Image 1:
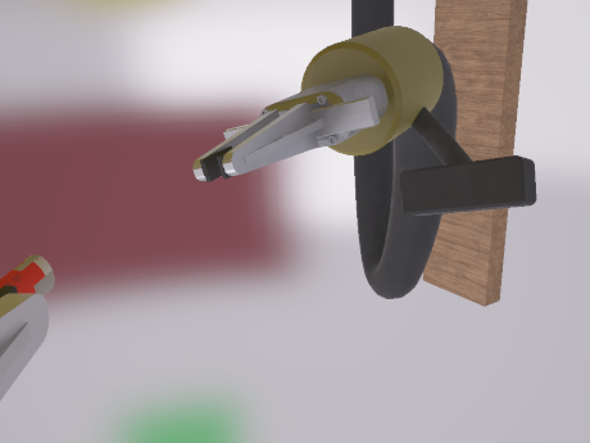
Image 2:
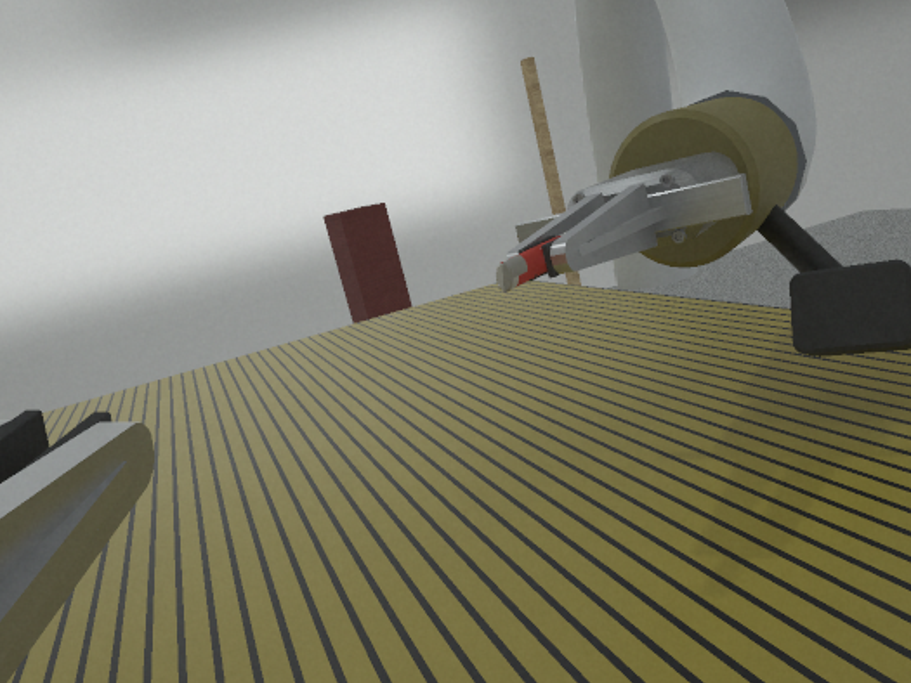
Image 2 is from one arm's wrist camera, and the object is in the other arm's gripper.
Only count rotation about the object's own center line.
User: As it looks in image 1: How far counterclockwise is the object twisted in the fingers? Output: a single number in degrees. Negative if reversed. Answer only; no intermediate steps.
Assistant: 12.6
